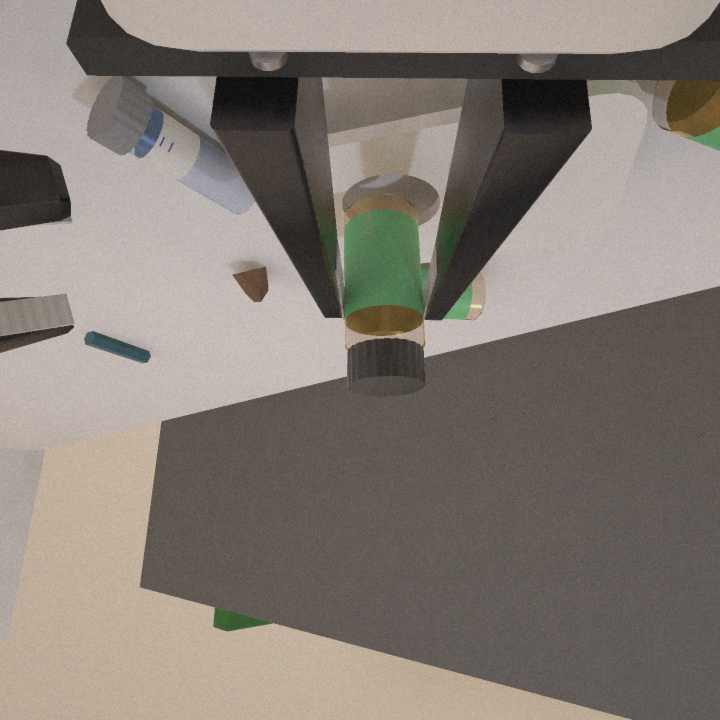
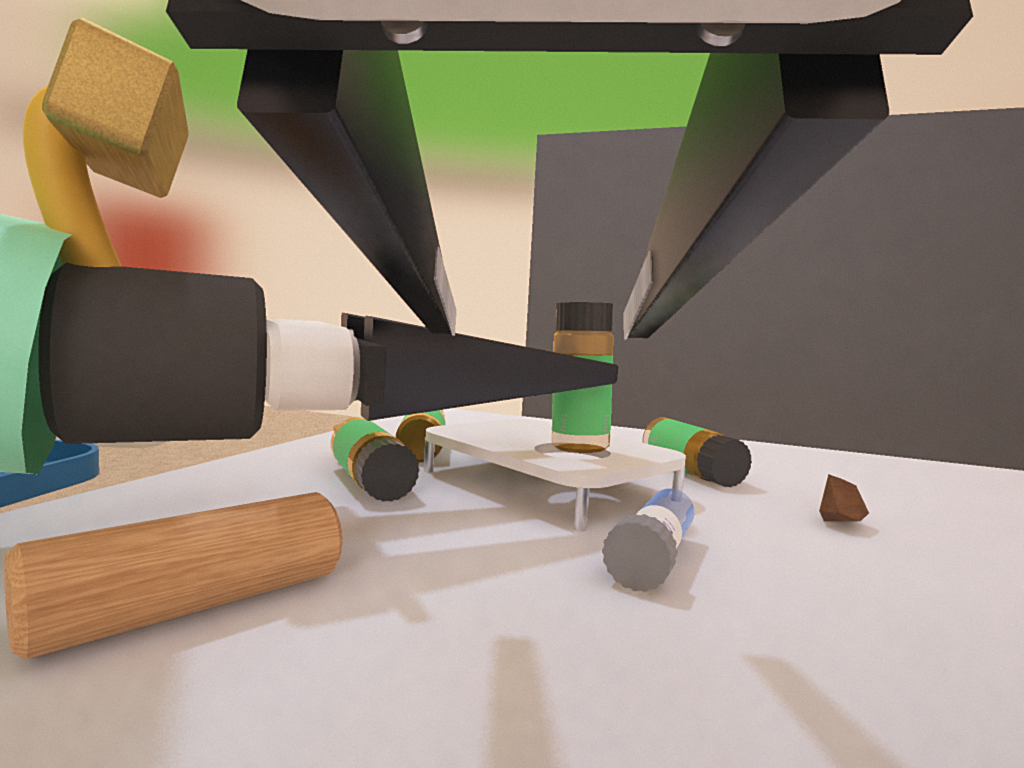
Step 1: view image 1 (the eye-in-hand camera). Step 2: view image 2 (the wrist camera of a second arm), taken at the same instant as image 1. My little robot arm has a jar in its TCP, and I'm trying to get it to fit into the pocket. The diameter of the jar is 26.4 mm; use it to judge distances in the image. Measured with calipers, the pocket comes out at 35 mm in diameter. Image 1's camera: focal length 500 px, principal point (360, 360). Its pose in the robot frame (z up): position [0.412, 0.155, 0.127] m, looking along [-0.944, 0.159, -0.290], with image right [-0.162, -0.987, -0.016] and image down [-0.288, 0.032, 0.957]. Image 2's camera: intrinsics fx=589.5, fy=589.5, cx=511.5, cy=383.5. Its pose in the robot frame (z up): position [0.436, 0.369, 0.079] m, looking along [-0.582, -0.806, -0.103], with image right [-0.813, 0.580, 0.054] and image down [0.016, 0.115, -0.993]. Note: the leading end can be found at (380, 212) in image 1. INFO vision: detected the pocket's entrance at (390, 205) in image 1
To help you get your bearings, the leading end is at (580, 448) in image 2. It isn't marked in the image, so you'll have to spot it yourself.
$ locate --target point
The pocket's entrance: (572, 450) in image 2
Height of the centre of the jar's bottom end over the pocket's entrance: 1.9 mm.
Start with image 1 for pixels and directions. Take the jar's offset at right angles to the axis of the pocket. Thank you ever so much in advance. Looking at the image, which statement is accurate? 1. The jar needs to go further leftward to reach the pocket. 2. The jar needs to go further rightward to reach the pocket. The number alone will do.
2

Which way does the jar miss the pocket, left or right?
left

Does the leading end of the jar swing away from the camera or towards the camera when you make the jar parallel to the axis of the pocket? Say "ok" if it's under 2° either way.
ok

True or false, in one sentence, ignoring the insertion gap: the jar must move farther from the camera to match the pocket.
False, it must not move farther from the camera.

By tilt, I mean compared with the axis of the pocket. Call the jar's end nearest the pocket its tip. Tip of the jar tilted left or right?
Left
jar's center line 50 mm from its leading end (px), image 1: (384, 342)
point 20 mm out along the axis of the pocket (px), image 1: (391, 255)
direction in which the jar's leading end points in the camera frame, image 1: [-0.02, -0.95, 0.31]
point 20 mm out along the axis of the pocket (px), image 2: (575, 407)
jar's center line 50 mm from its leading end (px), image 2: (583, 337)
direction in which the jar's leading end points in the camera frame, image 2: [-0.02, 1.00, 0.09]
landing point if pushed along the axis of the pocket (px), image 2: (580, 452)
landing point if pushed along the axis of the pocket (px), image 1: (380, 208)
